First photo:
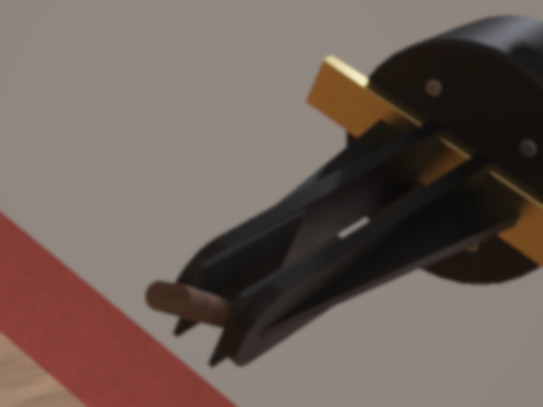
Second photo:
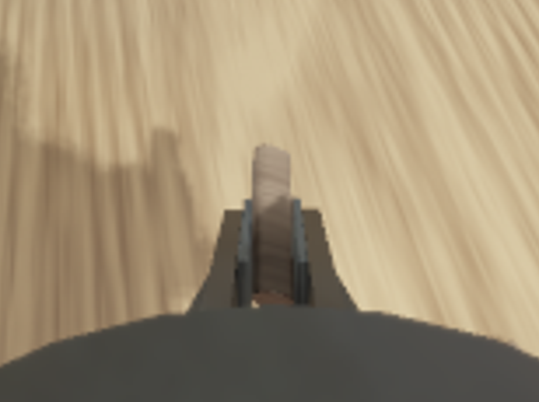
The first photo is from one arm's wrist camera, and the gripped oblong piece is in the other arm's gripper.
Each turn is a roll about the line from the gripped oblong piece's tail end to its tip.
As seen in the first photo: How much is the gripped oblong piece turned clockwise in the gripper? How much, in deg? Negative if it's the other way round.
-29
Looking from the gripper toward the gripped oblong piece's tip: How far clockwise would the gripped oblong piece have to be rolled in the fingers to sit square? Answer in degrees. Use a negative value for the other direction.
-29
